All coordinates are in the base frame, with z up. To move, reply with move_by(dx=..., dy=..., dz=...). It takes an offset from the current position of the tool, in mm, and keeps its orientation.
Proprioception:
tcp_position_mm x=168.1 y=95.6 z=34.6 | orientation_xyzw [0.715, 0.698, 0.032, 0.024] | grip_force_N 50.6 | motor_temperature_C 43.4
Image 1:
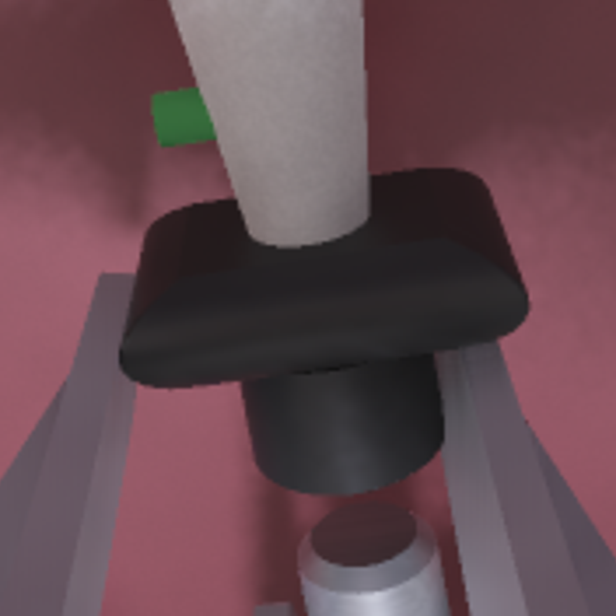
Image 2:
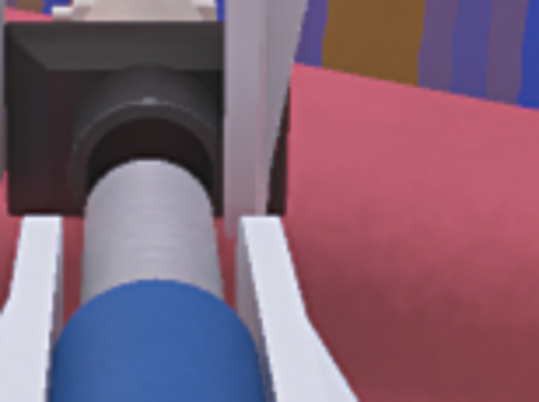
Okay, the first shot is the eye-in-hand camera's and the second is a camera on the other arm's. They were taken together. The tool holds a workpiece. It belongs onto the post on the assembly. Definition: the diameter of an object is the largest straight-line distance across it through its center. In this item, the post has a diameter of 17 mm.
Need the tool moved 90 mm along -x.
move_by(dx=-90.0, dy=0.0, dz=0.0)
